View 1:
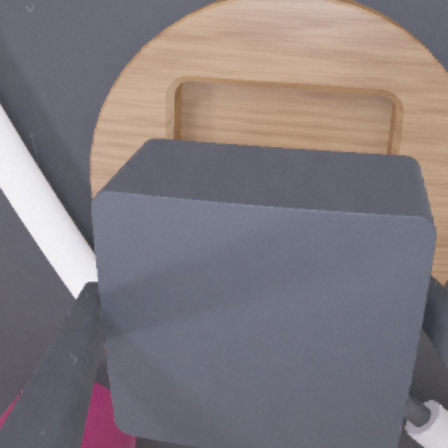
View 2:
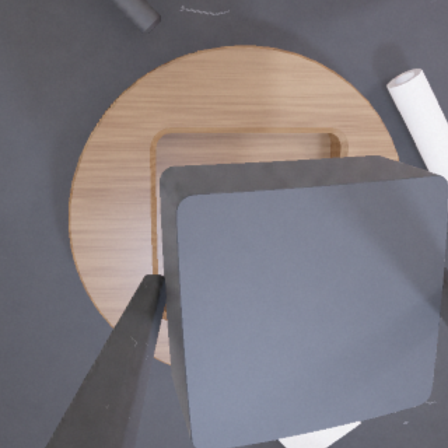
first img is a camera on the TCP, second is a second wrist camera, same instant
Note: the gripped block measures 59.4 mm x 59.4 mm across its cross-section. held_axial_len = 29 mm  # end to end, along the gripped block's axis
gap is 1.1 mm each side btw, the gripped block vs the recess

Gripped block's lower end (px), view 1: (273, 271)
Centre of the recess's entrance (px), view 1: (278, 194)
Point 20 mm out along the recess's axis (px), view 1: (272, 226)
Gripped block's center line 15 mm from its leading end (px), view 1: (264, 308)
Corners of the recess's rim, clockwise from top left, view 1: (173, 81), (398, 98), (372, 292), (172, 274)
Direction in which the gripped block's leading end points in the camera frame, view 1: [0.15, -0.24, 0.96]
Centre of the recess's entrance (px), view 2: (251, 227)
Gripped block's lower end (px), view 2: (280, 274)
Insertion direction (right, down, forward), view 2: [-0.29, -0.06, 0.95]
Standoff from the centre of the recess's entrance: 0.0425 m
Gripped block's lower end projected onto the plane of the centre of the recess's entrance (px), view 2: (245, 228)
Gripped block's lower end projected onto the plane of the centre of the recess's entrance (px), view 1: (285, 194)

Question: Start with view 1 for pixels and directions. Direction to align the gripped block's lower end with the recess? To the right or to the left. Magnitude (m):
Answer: 0.0021 m left

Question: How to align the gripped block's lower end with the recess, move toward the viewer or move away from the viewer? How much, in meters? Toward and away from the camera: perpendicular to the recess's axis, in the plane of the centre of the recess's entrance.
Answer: 0.0004 m away

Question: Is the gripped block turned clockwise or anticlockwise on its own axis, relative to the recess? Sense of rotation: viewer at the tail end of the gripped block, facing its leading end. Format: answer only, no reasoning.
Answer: Anticlockwise
